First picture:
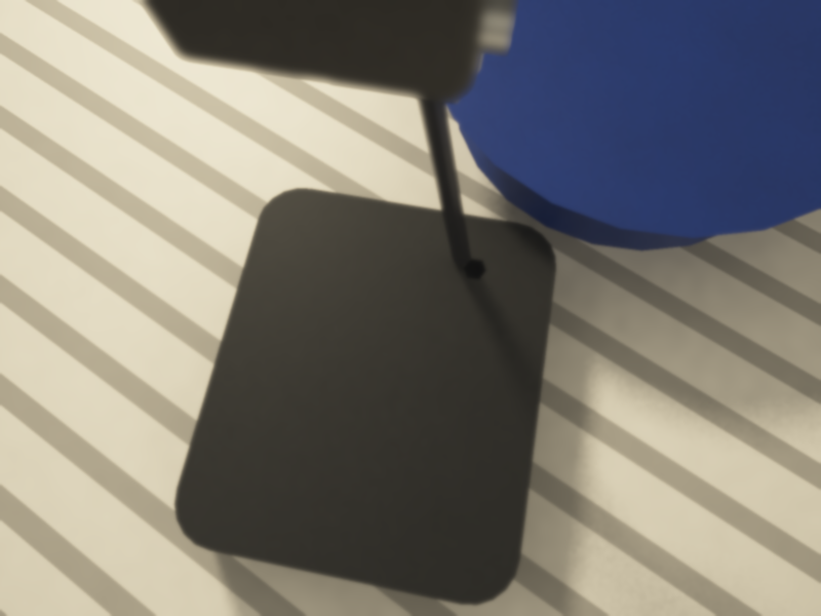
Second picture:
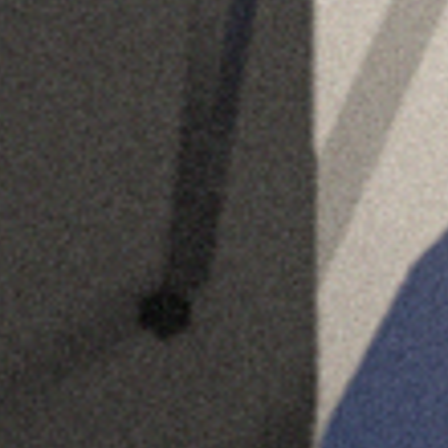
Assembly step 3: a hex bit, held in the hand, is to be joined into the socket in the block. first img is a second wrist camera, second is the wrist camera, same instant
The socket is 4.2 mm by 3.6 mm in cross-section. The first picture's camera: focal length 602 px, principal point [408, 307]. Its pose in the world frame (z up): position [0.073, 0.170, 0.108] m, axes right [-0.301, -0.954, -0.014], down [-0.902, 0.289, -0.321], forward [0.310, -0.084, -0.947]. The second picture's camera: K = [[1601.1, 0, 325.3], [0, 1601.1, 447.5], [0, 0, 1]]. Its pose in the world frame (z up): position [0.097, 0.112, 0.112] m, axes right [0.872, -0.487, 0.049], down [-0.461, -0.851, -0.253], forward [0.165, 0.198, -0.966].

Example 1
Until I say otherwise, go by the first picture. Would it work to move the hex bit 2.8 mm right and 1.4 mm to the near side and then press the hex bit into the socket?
Not yet. Tilt the hex bit's rear end 11° right and 6° to the near side, pivoting on its bottom. Then make that move, and guide it straight in.
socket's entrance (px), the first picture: [474, 268]
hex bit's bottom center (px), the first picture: [461, 257]
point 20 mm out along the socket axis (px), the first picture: [486, 217]
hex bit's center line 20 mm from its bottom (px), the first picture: [448, 190]
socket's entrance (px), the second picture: [165, 312]
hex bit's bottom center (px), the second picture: [186, 273]
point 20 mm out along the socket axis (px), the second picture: [148, 195]
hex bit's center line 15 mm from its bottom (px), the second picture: [204, 143]
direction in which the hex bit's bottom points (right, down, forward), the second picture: [-0.15, 0.43, 0.89]
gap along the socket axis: 0.4 mm
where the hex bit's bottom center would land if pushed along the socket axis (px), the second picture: [186, 275]
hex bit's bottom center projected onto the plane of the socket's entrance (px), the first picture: [461, 258]

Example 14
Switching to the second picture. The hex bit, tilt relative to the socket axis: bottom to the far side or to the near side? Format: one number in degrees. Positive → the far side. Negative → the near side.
-10

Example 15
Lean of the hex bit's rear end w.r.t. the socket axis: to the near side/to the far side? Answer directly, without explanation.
far side

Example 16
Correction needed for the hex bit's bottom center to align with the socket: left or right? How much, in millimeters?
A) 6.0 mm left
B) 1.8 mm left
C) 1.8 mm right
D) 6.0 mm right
B

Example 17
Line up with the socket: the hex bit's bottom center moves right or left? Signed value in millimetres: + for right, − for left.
-1.8
